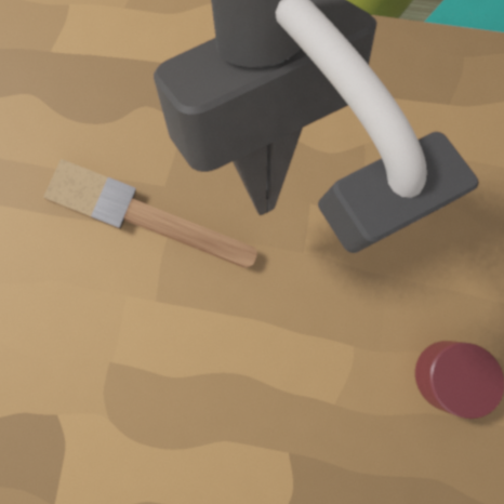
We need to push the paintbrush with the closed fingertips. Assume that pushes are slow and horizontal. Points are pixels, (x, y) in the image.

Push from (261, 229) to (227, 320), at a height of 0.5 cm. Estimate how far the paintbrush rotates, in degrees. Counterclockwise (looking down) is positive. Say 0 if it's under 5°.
-27
